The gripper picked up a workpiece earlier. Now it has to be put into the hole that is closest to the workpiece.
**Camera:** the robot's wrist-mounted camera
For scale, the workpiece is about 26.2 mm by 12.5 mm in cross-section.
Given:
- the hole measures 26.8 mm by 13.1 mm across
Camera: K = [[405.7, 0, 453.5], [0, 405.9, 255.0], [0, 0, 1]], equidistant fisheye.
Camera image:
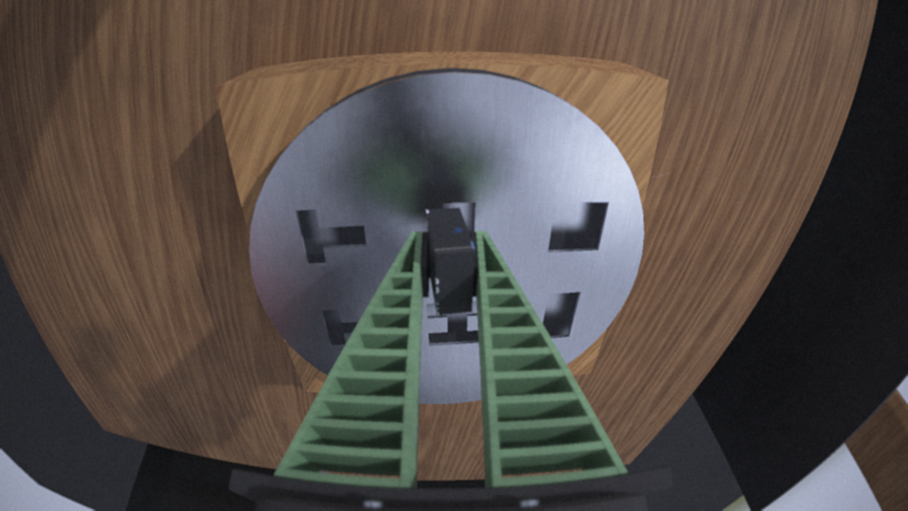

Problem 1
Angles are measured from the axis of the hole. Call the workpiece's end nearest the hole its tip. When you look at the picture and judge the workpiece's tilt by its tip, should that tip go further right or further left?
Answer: The tip should go further right.
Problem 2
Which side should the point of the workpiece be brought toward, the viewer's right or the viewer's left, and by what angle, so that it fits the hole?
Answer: The viewer's right, 4°
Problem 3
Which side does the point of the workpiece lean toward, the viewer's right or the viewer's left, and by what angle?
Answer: The viewer's left, 4°
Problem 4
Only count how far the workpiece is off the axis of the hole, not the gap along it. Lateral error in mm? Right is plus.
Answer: -7 mm
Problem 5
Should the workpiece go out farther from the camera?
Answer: Yes
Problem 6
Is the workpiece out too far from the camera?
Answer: No
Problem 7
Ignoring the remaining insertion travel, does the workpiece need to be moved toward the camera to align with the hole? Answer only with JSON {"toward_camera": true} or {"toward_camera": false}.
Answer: {"toward_camera": false}
